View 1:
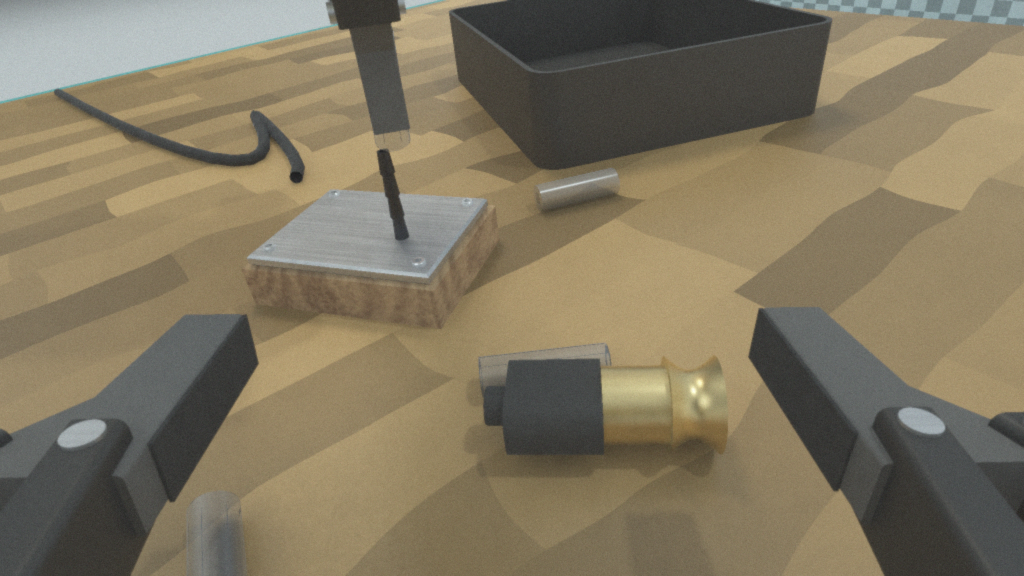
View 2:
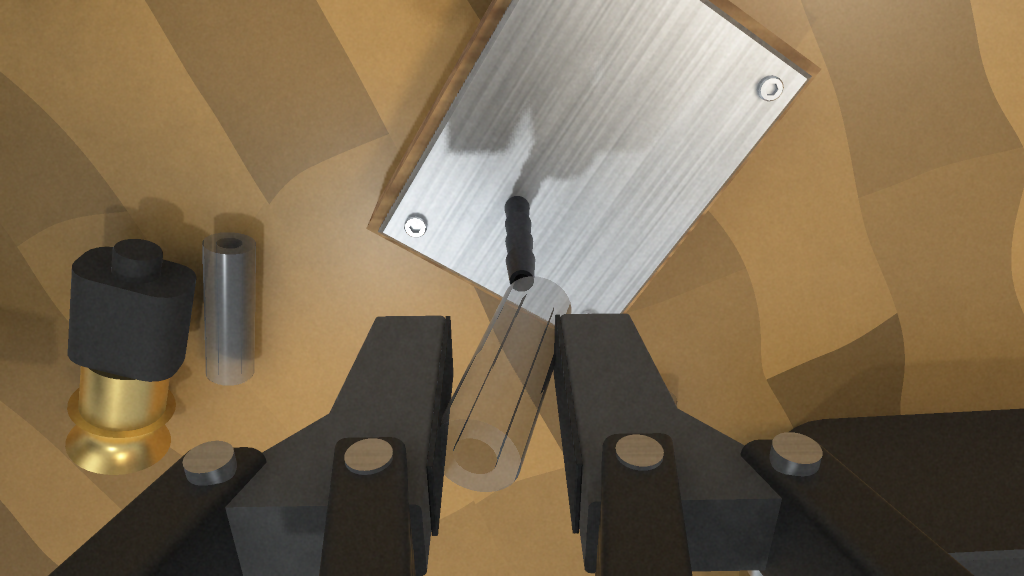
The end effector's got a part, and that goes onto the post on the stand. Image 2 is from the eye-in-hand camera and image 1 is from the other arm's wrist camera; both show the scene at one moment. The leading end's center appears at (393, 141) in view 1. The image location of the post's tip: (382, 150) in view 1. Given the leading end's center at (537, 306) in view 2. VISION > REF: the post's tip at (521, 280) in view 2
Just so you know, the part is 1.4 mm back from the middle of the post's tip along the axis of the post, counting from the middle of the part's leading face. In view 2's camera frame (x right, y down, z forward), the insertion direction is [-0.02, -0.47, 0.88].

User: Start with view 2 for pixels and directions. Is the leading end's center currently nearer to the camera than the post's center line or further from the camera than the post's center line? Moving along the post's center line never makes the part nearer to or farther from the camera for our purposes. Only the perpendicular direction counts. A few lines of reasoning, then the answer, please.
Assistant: View 2: leading end at (537, 306), post at (521, 280)
View 1: leading end at (393, 141), post at (382, 150)
Let g be the gap along the axis, d the offset away from view 2's camera, and s the offset to the right in view 2
s ≈ 2.0 mm
In view 2 it looks 4.0 mm out along the axis: 0.46 g + 0.89 d - 0.02 s = 4.0
In view 1 it looks 2.1 mm out along the axis: 0.94 g + 0.02 d + 0.34 s = 2.1
Solving: g = 1.4 mm, d = 3.8 mm
So: further
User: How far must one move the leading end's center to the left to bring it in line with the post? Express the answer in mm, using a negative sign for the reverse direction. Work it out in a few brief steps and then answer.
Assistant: Leading end at (537, 306), post at (521, 280)
Gap along the axis ≈ 1.4 mm
Pushed straight on, it lands at (536, 301)
Its miss has a component of 13.3 px to the right
Scale that way ≈ 6.54 px/mm
Offset = 13.3 / 6.54 = 2.0 mm
So: 2.0
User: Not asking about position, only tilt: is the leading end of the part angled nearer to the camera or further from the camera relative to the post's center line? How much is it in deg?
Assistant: 0°
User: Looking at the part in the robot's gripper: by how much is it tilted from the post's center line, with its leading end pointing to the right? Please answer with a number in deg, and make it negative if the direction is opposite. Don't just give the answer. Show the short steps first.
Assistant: Leading end at (537, 306)
30 mm back along its center line: (484, 434)
If it were straight, that would be at (550, 435)
The difference has a component of 66.0 px to the left
At about 8.63 px/mm, that's 66.0 / 8.63 = 7.6 mm
Its back end leans asin(7.6 / 30) = 15° that way, so its leading end points to the right
So: 15
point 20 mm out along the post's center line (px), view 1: (367, 83)
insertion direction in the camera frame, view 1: [0.09, 0.82, 0.57]
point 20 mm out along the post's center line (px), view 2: (526, 353)
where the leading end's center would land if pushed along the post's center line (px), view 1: (394, 146)
